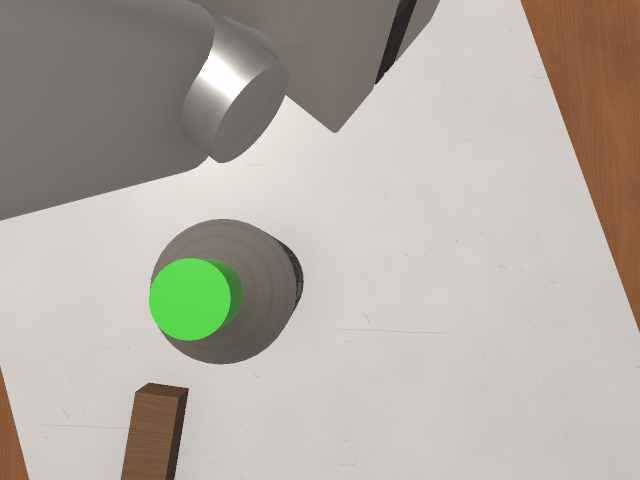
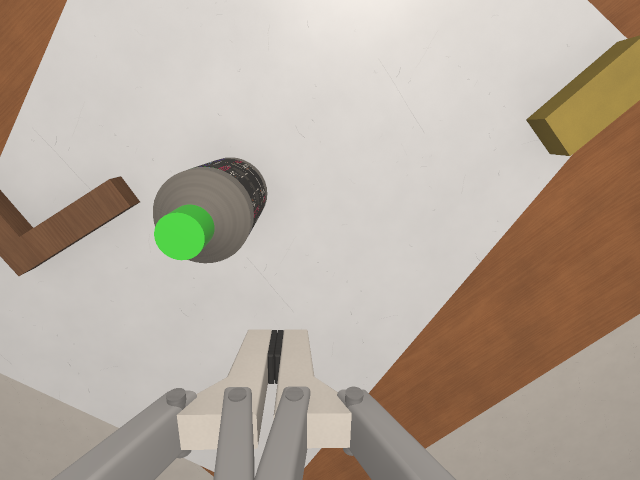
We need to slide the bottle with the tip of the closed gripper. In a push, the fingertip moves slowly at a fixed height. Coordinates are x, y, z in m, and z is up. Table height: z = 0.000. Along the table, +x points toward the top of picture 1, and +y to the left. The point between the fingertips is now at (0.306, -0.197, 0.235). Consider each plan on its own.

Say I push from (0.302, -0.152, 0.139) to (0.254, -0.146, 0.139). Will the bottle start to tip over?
Yes.

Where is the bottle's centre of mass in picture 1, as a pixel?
(241, 285)

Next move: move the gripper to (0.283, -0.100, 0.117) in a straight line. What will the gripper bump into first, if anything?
Nothing

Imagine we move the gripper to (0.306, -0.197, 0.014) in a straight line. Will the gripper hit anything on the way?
Yes

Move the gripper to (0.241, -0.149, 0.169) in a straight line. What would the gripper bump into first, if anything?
Nothing
